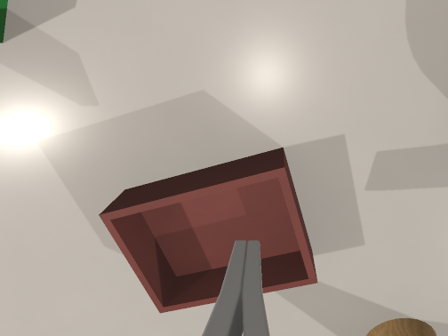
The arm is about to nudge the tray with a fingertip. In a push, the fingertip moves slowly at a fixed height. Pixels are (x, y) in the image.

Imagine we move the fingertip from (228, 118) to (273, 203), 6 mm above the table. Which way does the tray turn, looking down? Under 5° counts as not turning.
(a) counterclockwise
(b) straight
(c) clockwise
c
